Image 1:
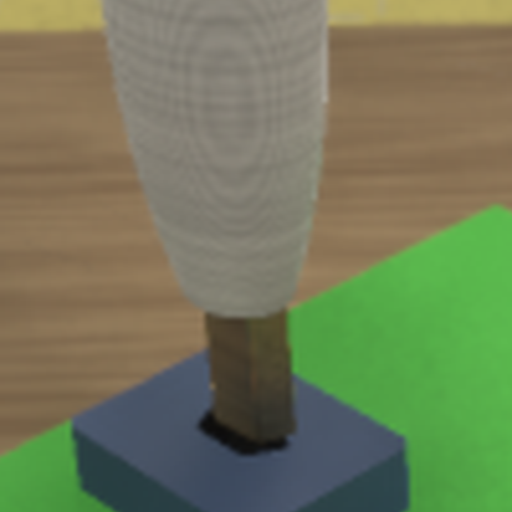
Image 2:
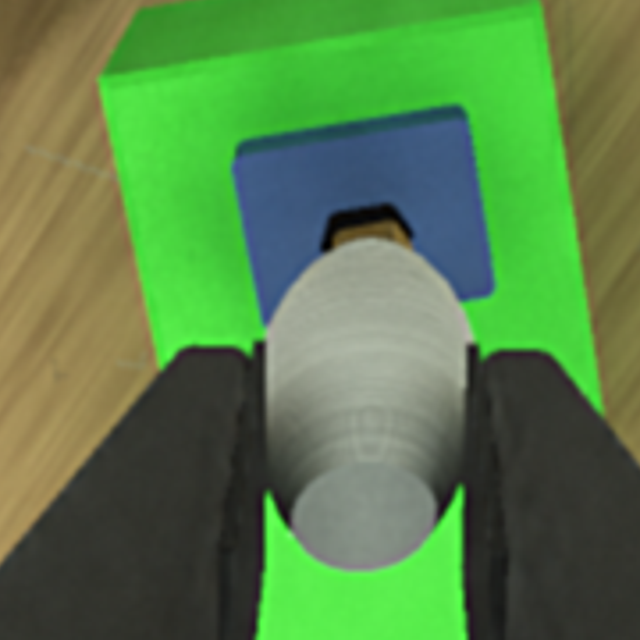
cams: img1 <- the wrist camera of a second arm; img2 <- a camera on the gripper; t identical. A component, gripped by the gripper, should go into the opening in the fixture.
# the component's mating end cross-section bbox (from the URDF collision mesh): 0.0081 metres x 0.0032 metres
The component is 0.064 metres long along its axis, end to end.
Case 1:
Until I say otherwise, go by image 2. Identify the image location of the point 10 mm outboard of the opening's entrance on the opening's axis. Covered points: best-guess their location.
[363, 259]

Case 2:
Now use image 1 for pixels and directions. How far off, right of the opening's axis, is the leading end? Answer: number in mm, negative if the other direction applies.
1.0

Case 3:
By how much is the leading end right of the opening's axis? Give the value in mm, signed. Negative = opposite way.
1.0

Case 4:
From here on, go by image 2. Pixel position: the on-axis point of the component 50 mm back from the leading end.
[365, 440]

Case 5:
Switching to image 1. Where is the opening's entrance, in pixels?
[238, 431]

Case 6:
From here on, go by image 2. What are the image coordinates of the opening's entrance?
[364, 227]

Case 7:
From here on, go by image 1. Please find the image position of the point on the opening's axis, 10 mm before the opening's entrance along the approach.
[228, 326]

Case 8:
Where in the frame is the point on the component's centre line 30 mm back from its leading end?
[220, 82]

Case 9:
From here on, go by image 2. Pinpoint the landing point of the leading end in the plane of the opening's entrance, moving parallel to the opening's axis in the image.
[368, 241]

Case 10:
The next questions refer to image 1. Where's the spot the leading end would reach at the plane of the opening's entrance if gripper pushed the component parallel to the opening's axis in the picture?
[249, 424]

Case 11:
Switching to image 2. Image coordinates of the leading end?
[368, 241]

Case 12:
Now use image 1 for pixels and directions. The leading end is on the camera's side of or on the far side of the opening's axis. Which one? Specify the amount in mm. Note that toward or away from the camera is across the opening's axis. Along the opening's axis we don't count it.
far side, 0.9 mm

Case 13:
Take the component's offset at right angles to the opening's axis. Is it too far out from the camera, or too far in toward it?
Too far out from the camera, 0.9 mm.

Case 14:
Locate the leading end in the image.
[249, 422]

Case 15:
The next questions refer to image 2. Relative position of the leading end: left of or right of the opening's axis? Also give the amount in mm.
right, 0.4 mm
